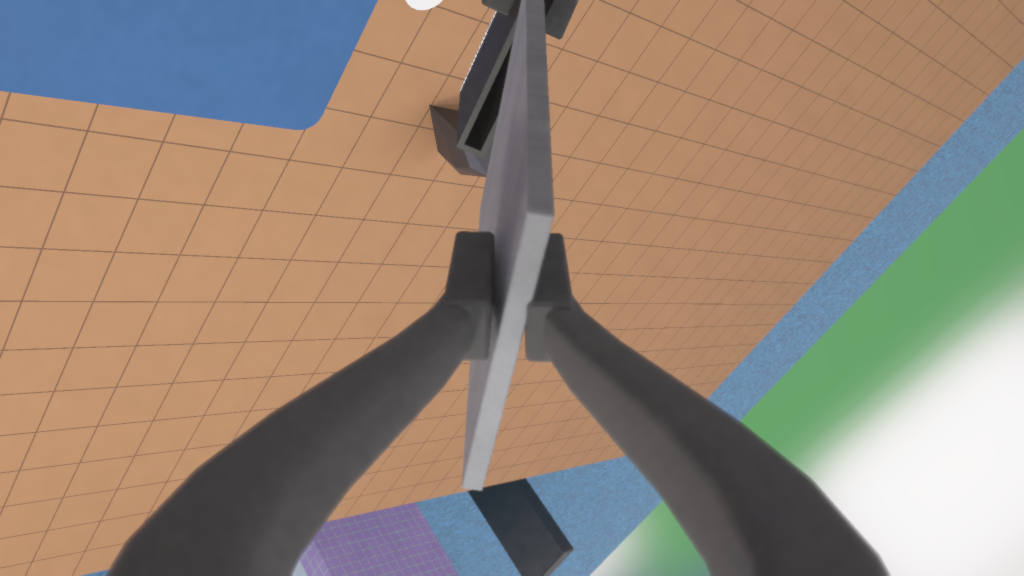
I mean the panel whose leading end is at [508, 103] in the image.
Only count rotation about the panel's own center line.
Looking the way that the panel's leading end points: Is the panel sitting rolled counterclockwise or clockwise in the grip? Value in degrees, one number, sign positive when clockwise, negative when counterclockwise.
9.6
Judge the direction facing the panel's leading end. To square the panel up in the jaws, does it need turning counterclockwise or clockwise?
Clockwise
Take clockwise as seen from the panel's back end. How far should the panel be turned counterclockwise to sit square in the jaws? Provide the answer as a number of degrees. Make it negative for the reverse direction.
9.6
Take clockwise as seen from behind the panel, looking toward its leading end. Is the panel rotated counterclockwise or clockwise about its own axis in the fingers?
Clockwise
